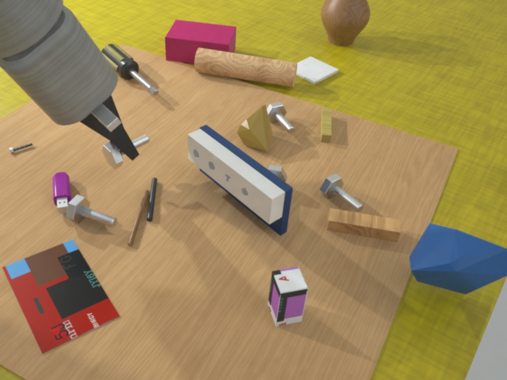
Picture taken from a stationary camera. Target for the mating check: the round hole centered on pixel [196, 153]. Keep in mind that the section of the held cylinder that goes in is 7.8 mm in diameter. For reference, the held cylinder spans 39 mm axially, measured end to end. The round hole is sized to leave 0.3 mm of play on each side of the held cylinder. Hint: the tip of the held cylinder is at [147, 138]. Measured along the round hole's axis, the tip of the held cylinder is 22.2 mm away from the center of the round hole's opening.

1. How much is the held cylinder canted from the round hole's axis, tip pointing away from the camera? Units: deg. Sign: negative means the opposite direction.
-3
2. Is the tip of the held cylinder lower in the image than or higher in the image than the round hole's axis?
higher
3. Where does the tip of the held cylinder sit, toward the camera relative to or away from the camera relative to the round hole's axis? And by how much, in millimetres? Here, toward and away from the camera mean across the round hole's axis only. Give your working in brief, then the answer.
Tip at [147, 138], round hole at [196, 153]
Gap along the axis ≈ 22.2 mm
Pushed straight in, it lands at [168, 129]
Its miss has a component of 15.3 px away from the camera
Scale that way ≈ 0.54 px/mm
Offset = 15.3 / 0.54 = 28.3 mm
=> away, 28.3 mm
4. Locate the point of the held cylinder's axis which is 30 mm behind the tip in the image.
[117, 152]
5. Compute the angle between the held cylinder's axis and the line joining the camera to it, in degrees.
68 degrees
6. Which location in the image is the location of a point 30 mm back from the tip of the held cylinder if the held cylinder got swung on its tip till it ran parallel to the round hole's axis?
[117, 150]
